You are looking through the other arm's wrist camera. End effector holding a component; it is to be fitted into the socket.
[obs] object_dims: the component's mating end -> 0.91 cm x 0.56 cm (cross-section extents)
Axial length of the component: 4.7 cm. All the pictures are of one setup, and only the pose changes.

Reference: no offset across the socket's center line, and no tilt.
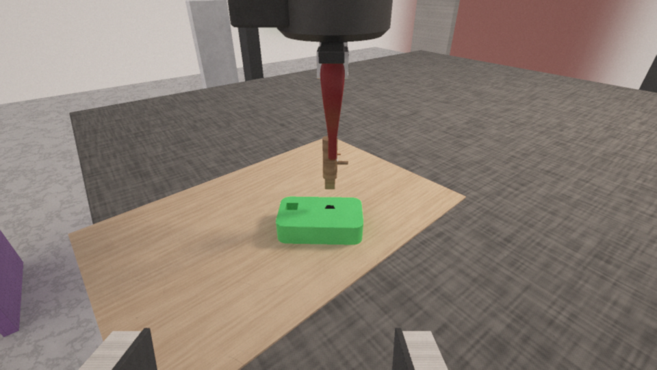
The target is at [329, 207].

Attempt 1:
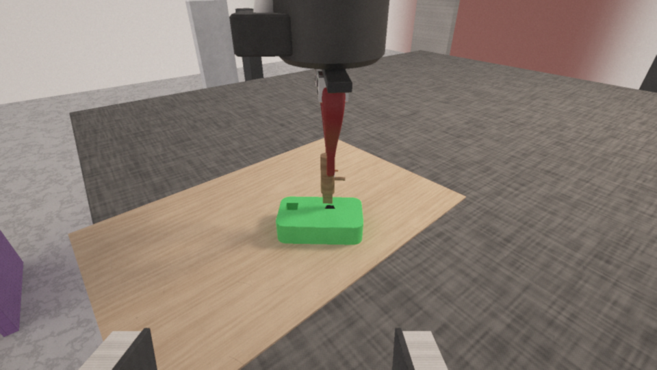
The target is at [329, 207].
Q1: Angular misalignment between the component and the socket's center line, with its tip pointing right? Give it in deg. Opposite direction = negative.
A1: 0
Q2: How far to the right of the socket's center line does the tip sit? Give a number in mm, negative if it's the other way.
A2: -2.0

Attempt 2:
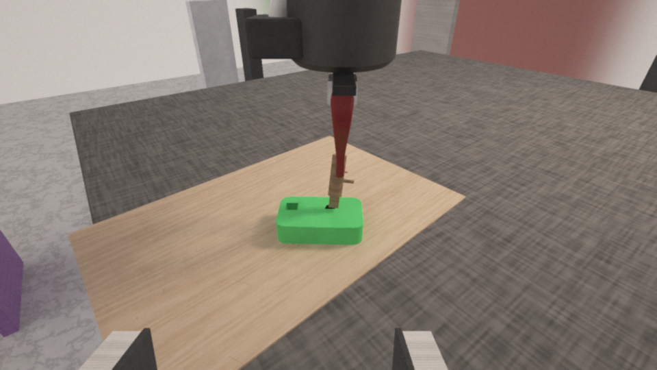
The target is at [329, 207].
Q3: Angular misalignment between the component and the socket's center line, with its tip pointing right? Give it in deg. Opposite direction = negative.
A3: -6
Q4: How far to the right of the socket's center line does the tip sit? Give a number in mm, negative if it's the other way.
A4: 3.1

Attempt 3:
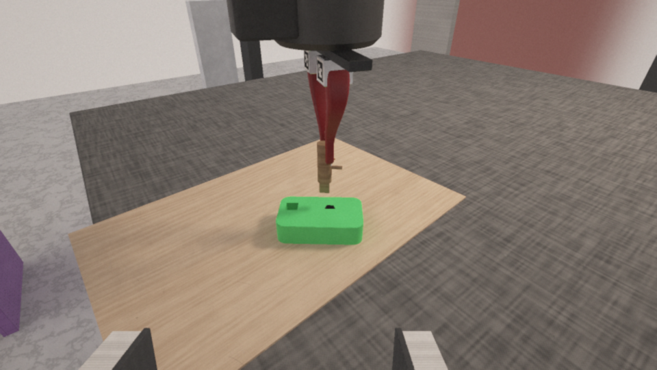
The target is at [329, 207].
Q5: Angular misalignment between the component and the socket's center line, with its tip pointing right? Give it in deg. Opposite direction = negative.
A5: 0
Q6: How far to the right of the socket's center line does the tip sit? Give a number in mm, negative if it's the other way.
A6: -4.6

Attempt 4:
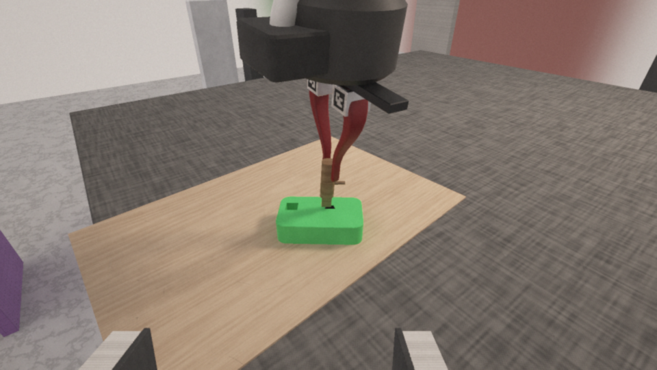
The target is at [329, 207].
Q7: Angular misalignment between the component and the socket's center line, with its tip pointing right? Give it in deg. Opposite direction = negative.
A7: -4
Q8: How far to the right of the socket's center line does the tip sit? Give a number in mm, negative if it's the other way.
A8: -3.6

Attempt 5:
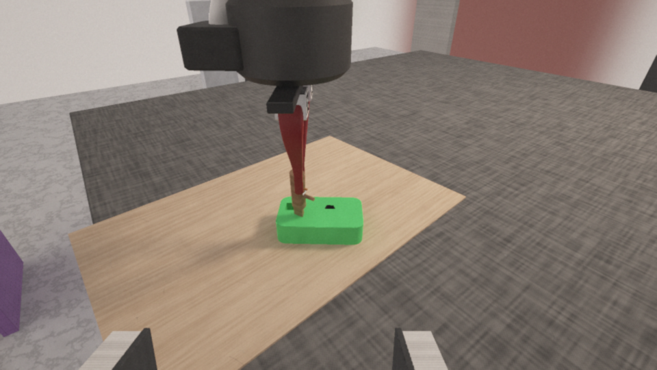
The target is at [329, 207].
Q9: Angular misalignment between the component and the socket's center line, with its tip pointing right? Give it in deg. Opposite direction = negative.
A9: 0
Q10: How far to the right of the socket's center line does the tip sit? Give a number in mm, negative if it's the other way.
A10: -27.4
